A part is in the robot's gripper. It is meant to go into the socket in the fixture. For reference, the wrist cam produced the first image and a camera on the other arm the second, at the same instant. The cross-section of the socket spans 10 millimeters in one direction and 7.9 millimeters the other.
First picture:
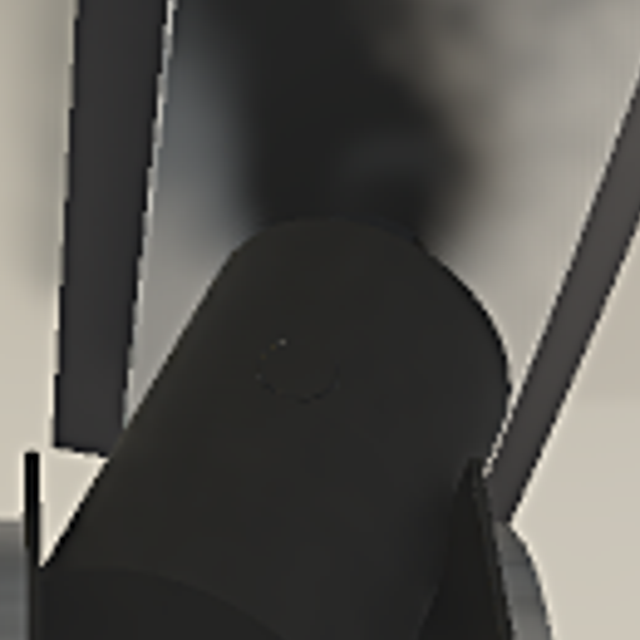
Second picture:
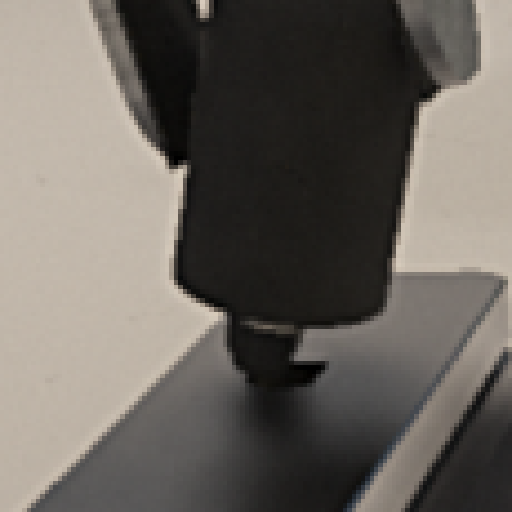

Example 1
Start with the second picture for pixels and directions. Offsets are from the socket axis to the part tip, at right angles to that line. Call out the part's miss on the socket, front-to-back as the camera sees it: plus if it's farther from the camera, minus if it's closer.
+0.7 mm
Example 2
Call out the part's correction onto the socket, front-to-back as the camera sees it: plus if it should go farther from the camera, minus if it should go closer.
-0.7 mm
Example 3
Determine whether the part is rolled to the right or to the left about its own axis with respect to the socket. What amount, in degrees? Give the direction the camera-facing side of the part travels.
right, 6°
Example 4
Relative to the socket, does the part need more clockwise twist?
Yes.
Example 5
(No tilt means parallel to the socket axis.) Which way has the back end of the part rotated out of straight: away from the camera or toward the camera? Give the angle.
Toward the camera, 5°
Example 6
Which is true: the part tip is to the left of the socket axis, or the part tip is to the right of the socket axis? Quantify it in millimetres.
left, 2.5 mm
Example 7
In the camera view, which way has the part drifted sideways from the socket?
To the left
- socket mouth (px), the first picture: (361, 264)
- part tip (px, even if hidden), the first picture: (396, 278)
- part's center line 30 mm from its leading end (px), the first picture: (238, 596)
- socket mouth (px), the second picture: (293, 374)
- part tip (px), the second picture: (267, 367)
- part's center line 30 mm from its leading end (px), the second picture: (311, 80)
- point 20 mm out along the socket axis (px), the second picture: (273, 180)
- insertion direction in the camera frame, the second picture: [0.07, 0.95, 0.31]
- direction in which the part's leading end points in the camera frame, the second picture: [-0.18, 0.92, 0.36]
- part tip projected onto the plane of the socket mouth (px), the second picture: (268, 375)
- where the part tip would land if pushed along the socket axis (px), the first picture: (396, 271)
